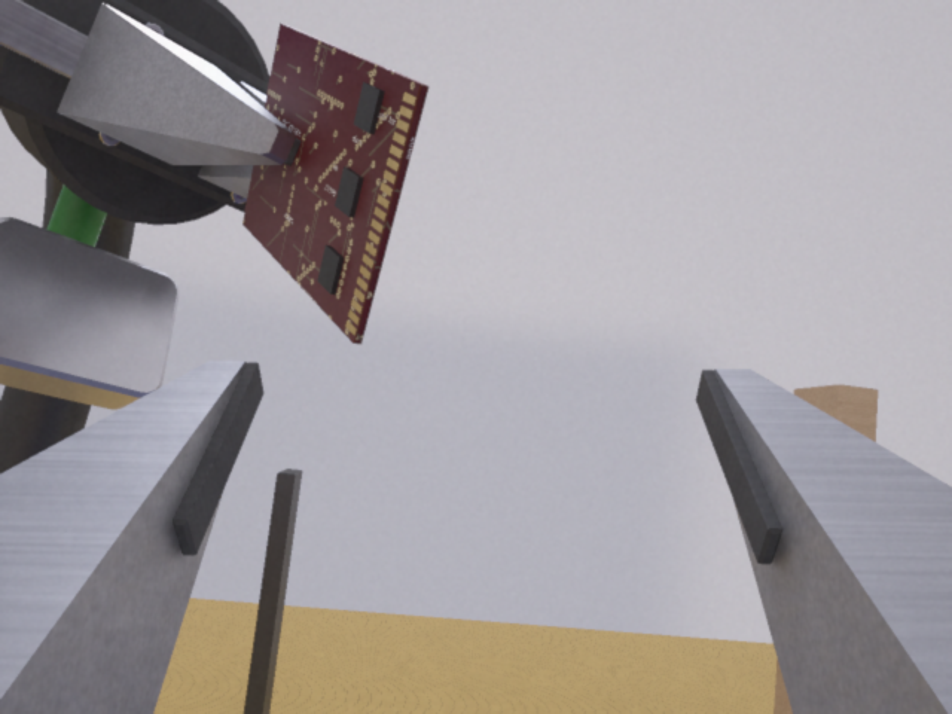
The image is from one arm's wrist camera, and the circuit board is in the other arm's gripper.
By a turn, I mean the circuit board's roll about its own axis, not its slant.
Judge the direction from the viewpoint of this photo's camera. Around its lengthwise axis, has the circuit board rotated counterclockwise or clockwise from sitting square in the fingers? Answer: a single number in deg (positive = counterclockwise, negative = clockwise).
16
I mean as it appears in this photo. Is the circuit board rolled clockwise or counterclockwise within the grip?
counterclockwise
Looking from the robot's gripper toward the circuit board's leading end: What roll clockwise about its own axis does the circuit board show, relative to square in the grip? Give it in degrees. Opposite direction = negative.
16
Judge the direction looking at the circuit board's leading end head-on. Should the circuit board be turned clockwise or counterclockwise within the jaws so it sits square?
clockwise
